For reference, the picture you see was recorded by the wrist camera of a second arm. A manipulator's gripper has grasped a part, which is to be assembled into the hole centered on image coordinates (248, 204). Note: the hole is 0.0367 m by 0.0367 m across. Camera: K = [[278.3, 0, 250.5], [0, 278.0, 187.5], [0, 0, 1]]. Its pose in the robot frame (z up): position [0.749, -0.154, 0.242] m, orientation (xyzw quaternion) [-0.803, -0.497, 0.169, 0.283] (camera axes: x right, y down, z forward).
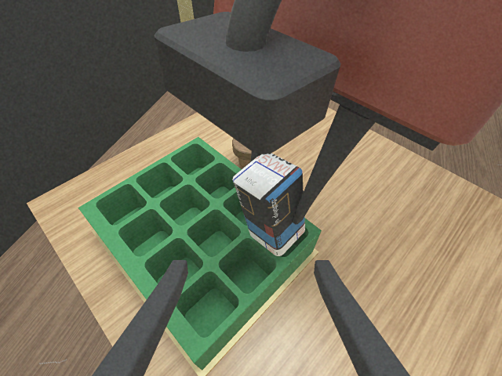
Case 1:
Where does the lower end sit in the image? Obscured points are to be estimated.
(277, 231)
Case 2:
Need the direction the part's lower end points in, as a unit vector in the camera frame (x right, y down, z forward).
[0.17, 0.65, 0.74]
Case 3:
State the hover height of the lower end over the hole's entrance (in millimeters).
13 mm
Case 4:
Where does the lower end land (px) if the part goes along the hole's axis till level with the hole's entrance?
(276, 239)
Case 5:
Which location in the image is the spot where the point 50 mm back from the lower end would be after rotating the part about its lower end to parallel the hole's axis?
(283, 195)
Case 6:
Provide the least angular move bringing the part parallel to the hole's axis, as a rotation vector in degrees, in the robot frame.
[-8, 7, 0]
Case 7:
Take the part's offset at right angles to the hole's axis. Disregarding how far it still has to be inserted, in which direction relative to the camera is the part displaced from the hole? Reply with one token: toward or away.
toward
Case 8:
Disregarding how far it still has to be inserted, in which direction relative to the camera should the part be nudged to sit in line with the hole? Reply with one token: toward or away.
away
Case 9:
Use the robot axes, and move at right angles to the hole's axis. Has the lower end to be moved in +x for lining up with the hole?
no
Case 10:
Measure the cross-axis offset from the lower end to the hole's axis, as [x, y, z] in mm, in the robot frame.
[-43.7, -5.3, 0.0]
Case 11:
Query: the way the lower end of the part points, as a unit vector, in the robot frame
[0.13, 0.14, -0.98]
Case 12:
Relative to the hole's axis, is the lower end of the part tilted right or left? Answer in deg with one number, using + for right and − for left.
11
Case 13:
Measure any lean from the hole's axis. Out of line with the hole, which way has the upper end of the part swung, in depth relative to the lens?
Away from the lens
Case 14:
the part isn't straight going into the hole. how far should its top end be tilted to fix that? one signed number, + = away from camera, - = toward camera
-2°
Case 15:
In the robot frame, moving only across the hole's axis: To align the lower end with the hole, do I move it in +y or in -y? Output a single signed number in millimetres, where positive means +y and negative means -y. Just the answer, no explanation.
-5
